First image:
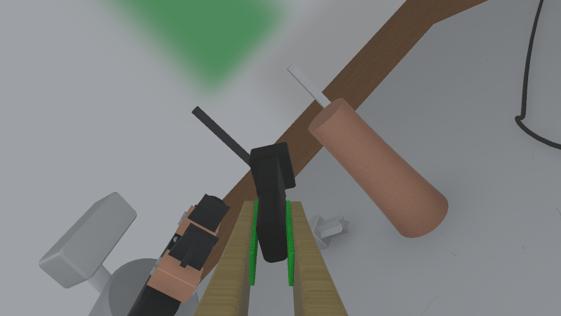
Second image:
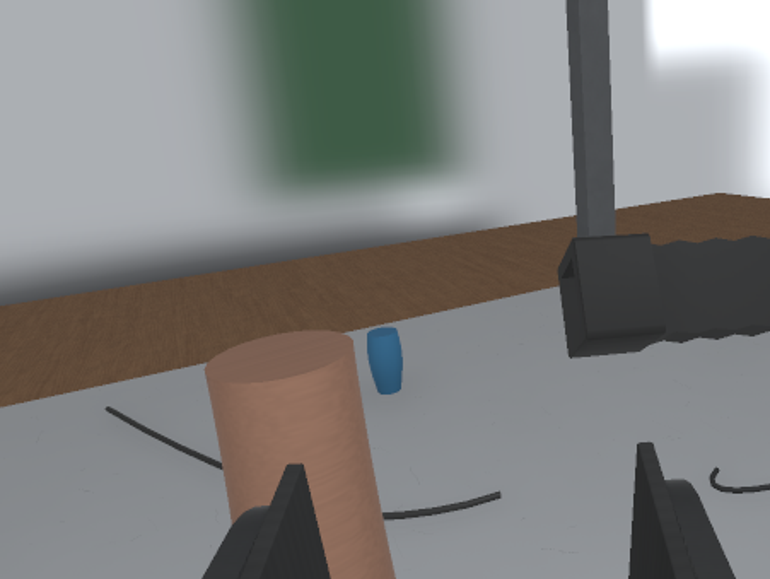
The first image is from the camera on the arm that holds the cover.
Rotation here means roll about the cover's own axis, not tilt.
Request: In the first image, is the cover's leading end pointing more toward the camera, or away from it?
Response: away
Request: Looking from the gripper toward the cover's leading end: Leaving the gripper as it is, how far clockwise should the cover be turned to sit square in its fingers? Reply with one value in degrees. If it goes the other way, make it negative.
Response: 14
